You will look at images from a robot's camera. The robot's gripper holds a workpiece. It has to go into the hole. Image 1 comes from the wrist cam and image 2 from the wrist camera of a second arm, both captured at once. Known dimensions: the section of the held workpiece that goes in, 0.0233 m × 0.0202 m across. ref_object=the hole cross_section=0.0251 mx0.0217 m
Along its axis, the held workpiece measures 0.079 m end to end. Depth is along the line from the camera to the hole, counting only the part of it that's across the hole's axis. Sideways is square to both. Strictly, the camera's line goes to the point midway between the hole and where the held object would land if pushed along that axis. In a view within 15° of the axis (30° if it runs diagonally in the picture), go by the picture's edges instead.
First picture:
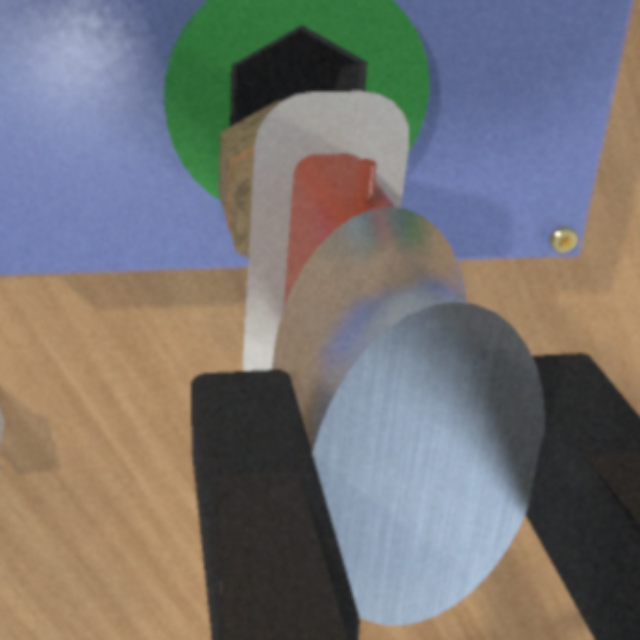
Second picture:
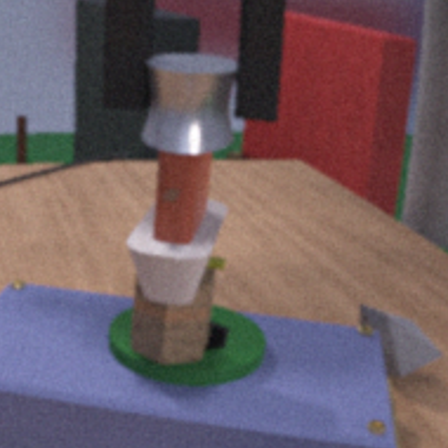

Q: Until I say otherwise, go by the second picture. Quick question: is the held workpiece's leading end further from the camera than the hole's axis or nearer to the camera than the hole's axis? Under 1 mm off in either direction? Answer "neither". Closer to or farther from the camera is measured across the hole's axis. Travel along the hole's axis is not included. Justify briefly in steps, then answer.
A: The second picture: tip at (169, 346), hole at (187, 332)
The first picture: tip at (274, 159), hole at (297, 101)
Let g be the gap along the axis, d the offset away from the second picture's camera, and s the offset to the right in the second picture
s ≈ -5.0 mm
In the second picture it looks -4.3 mm out along the axis: 0.9 g + 0.44 d + 0.01 s = -4.3
In the first picture it looks 7.1 mm out along the axis: 0.38 g - 0.85 d + 0.36 s = 7.1
Solving: g = 0.3 mm, d = -10.3 mm
Answer: Nearer

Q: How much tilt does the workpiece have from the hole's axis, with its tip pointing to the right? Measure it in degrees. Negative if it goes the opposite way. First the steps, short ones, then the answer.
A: Tip at (169, 346)
50 mm back along its center line: (185, 174)
If it were straight, that would be at (181, 174)
The difference has a component of 4.0 px to the right
At about 3.86 px/mm, that's 4.0 / 3.86 = 1.0 mm
Its back end leans asin(1.0 / 50) = 1° that way, so its tip points to the left
Answer: -1
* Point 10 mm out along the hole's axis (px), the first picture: (308, 121)
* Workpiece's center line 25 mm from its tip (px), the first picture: (303, 222)
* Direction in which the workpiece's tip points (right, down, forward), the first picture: [-0.07, -0.41, 0.91]
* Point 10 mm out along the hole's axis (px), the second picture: (190, 301)
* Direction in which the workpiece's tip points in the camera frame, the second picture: [-0.04, 0.90, 0.43]
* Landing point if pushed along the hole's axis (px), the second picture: (169, 347)
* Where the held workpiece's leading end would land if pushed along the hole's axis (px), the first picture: (273, 158)

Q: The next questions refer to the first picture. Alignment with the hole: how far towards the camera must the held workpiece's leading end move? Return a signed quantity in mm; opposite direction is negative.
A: 8.1

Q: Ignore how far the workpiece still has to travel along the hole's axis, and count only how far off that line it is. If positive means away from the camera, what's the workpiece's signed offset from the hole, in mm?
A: +8.1 mm
